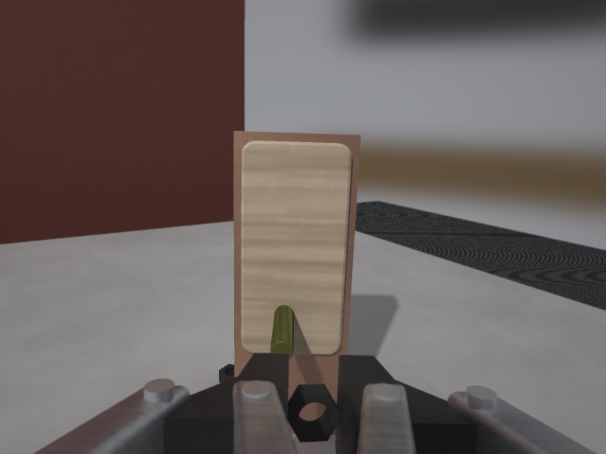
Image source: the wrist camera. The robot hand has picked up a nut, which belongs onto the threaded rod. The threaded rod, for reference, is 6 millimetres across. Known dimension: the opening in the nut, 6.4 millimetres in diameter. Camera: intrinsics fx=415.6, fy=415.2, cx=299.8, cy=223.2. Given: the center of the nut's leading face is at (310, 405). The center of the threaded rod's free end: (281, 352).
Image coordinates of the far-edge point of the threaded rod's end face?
(281, 362)

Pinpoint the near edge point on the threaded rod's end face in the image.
(281, 341)

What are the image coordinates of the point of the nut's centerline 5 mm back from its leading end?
(314, 418)

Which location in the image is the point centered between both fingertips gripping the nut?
(312, 402)

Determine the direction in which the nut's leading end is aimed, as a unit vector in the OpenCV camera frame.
[-0.12, -0.05, 0.99]

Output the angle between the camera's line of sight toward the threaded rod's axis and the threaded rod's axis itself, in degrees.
30 degrees

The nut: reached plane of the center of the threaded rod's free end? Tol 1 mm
No

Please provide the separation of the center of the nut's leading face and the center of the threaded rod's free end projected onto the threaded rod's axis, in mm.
17.5 mm

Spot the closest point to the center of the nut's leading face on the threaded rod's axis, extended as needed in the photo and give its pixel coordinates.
(279, 395)

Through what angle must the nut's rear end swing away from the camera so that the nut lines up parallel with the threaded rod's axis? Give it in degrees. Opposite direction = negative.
+10

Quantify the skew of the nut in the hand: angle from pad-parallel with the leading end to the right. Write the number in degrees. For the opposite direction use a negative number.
-6

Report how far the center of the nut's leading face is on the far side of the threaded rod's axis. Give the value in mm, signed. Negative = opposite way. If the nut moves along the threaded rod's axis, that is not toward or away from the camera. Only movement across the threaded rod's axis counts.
+2.5

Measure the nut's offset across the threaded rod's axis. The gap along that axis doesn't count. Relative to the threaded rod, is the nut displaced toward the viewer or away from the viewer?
Away from the viewer
